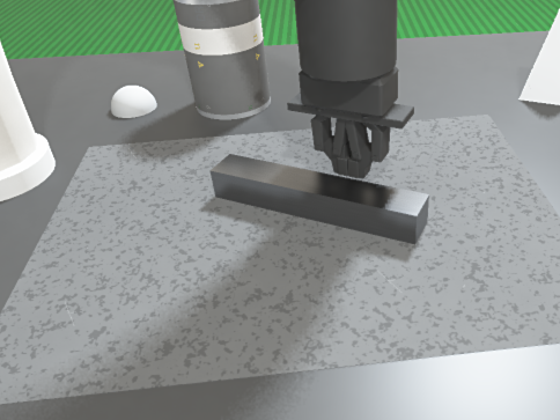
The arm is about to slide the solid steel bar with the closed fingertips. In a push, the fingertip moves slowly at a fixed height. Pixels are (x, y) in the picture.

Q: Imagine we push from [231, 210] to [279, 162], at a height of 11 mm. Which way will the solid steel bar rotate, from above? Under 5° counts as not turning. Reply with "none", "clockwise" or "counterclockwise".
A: clockwise
